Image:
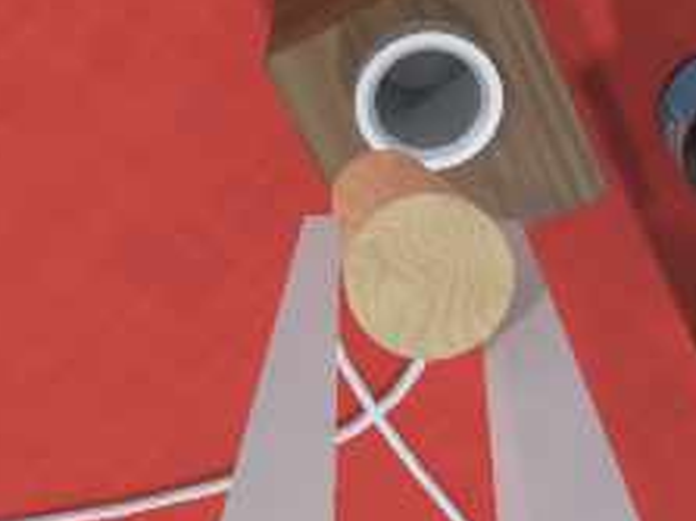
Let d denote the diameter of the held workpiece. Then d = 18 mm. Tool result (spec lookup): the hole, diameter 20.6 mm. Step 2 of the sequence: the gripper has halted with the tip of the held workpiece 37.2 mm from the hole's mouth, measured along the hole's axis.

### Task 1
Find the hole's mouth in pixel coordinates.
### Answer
(428, 103)

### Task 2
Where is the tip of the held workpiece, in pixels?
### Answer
(385, 202)

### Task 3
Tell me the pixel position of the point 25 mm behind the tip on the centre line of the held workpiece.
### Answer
(396, 220)

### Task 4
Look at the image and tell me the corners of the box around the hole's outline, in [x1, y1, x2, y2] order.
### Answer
[374, 52, 482, 152]

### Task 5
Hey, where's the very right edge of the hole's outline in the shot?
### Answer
(482, 95)

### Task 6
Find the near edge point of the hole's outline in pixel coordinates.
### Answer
(422, 52)

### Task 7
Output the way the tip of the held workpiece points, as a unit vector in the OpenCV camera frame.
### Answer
[0.03, -0.12, 0.99]

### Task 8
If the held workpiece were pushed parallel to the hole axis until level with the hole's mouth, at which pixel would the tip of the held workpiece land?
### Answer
(379, 119)

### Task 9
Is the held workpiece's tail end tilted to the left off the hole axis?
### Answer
No

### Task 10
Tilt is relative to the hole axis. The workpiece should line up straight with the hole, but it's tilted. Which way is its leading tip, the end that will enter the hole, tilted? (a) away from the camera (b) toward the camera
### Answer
a

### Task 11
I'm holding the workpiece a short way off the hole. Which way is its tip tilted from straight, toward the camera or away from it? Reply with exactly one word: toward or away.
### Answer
away

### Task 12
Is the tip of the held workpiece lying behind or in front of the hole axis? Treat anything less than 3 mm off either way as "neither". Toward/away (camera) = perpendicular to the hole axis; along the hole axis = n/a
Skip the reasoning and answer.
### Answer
neither

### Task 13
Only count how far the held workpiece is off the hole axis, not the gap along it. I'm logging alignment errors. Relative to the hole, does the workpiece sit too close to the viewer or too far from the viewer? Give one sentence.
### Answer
It sits too far from the viewer.
